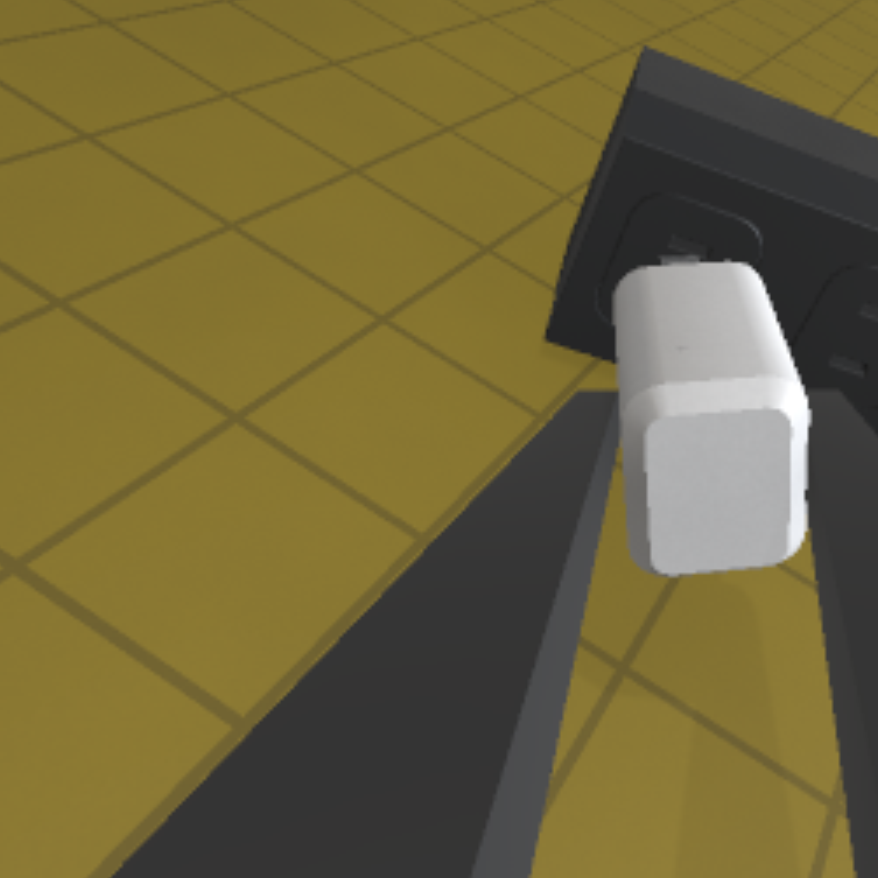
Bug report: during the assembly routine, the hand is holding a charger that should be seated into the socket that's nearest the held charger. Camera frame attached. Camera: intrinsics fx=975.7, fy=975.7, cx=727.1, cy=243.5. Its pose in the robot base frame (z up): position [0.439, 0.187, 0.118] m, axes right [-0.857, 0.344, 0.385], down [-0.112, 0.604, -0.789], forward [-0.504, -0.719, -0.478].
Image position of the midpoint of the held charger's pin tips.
(680, 293)

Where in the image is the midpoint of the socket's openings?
(678, 275)

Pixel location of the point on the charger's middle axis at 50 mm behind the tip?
(715, 471)

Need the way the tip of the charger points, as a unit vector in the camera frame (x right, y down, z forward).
[-0.13, -0.40, 0.91]

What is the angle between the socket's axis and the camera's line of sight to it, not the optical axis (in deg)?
33°

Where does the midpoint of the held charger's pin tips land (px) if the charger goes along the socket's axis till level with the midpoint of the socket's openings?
(681, 267)

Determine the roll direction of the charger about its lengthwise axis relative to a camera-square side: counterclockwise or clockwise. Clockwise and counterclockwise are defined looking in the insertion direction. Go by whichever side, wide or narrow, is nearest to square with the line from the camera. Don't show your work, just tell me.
clockwise

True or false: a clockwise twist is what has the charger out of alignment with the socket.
False

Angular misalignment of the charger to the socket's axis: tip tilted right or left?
left

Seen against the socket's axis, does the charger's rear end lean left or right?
right

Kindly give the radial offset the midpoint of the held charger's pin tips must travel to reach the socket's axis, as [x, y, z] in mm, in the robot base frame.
[0.0, 0.0, -1.9]

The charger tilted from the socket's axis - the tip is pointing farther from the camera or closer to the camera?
farther

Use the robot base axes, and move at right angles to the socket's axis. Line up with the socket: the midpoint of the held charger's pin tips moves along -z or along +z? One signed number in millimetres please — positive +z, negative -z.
-1.9

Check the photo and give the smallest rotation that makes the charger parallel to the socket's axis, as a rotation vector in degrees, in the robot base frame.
[-9, 4, -4]

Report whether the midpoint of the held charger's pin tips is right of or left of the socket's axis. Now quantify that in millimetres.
right, 0.5 mm

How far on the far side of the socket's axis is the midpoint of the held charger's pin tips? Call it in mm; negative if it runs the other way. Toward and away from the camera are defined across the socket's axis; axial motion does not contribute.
-1.8

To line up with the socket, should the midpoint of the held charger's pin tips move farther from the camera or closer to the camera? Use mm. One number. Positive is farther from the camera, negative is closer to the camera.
+1.8
